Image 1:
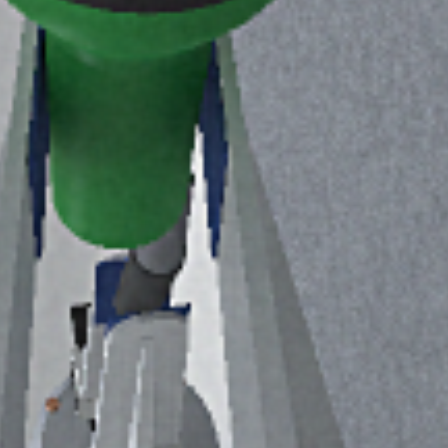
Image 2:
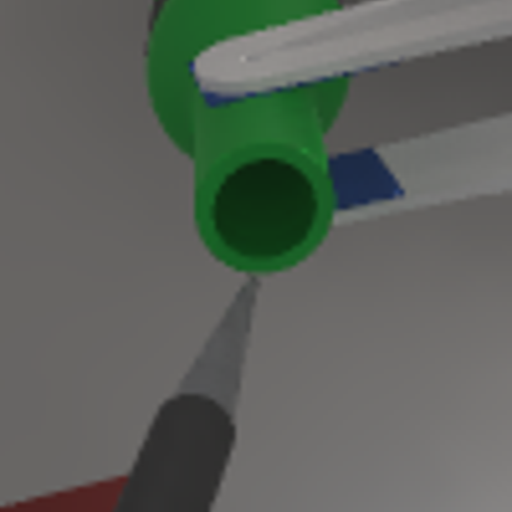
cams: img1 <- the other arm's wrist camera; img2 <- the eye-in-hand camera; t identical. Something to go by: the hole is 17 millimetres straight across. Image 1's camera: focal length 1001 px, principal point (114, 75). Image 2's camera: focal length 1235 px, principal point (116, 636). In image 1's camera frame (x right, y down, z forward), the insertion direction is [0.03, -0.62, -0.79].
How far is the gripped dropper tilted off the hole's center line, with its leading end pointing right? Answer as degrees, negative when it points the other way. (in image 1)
4

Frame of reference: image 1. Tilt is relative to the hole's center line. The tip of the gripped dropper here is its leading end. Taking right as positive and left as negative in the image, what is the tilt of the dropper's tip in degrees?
4°

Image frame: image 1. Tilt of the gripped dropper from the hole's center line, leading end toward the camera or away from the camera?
toward

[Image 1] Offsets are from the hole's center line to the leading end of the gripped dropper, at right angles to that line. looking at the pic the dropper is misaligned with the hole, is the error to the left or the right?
to the right

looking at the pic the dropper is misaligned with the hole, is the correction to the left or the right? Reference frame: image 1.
to the left

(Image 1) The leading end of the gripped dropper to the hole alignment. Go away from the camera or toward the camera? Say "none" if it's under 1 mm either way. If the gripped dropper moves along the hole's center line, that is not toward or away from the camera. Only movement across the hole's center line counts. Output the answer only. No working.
toward

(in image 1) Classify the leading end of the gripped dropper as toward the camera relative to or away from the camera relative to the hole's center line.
away
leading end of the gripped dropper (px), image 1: (189, 176)
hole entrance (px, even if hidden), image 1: (118, 190)
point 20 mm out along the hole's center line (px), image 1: (114, 247)
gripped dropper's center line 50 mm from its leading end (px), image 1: (157, 254)
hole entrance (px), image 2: (264, 210)
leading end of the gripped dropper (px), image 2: (252, 282)
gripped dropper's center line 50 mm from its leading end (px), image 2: (189, 443)
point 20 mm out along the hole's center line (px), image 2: (271, 267)
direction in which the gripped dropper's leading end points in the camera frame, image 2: [0.26, -0.66, 0.71]
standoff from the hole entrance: 0.4 mm
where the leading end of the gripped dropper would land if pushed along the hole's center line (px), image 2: (252, 281)
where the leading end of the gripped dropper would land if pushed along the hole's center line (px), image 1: (189, 175)

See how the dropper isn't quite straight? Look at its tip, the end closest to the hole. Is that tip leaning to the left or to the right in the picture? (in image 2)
Right

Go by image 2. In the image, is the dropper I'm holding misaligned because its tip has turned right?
Yes
